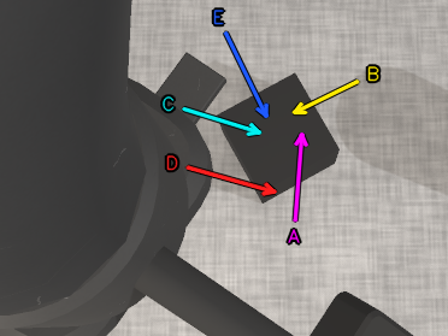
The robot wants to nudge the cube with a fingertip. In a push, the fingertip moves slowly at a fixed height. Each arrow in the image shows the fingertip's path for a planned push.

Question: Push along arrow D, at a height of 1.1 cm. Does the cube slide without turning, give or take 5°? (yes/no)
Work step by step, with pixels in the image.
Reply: The push goes from (188, 167) to (274, 191).
In the image, it goes mostly right.
The center of mass is at (278, 140).
The push's line passes below the center of mass.
Pushing right, below the center of mass, turns it counterclockwise.
Answer: no
